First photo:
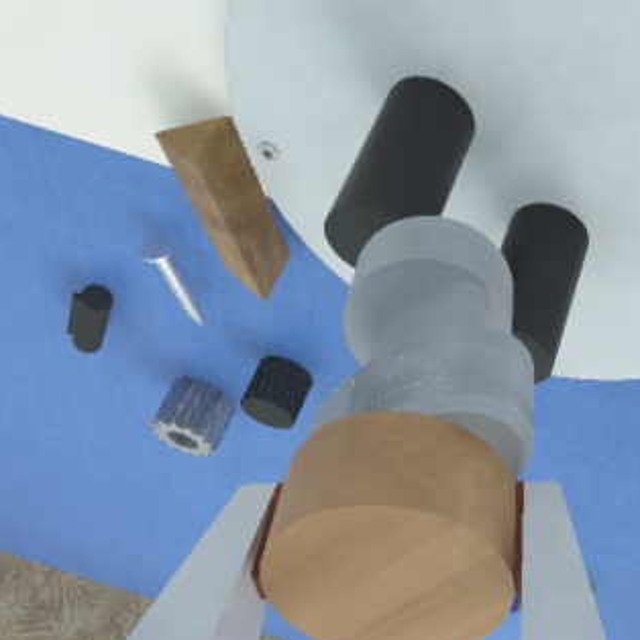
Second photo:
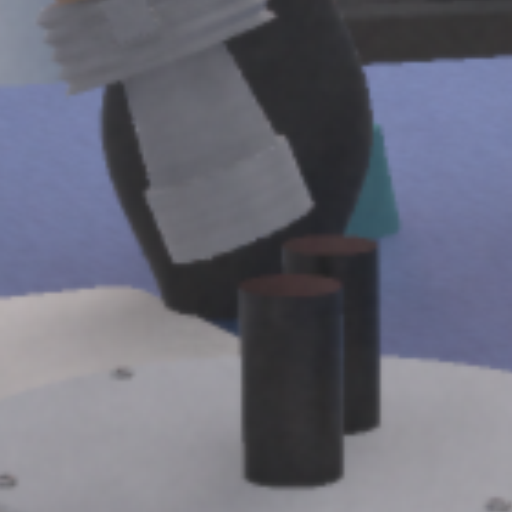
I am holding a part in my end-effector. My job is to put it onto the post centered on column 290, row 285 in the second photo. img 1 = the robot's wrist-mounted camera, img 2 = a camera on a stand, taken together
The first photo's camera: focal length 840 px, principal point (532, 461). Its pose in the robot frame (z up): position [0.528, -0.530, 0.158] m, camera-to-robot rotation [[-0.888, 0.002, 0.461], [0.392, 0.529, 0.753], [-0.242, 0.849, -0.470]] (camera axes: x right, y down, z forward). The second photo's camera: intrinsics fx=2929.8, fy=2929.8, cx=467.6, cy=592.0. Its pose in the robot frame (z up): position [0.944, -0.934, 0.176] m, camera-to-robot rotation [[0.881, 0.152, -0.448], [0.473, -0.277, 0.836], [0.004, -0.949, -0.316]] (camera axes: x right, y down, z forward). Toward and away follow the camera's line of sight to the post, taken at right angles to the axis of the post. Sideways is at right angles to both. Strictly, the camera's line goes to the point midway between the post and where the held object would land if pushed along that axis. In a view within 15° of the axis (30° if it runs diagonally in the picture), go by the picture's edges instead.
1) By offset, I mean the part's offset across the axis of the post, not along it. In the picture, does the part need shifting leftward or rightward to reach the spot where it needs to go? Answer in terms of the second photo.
It needs shifting rightward.
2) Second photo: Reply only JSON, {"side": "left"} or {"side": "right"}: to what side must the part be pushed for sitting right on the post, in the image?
{"side": "right"}
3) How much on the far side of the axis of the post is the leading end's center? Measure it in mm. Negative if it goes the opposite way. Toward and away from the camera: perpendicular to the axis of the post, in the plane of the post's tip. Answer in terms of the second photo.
13
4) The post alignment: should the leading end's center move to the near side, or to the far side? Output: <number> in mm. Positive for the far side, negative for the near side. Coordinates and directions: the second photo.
-13
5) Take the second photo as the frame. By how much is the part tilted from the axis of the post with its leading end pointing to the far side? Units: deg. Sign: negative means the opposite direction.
-2
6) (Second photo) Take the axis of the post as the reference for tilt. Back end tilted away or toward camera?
away
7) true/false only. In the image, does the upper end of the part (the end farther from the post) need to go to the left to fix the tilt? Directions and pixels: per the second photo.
false
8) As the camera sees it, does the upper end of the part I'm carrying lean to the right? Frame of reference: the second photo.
No
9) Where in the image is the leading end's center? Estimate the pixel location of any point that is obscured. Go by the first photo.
(434, 286)
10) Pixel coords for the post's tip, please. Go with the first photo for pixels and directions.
(373, 244)
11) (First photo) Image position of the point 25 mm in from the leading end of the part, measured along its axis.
(422, 365)
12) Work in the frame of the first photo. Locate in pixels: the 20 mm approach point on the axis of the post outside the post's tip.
(338, 319)
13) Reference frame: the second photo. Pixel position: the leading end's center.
(243, 233)
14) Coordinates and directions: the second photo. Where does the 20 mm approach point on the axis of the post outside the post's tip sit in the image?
(289, 187)
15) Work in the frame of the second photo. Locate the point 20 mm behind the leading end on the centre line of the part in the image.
(205, 142)
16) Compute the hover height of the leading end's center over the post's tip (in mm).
8
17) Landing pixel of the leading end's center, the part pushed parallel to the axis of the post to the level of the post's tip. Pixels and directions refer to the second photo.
(244, 272)
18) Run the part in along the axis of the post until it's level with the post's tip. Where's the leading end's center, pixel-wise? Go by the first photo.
(446, 256)
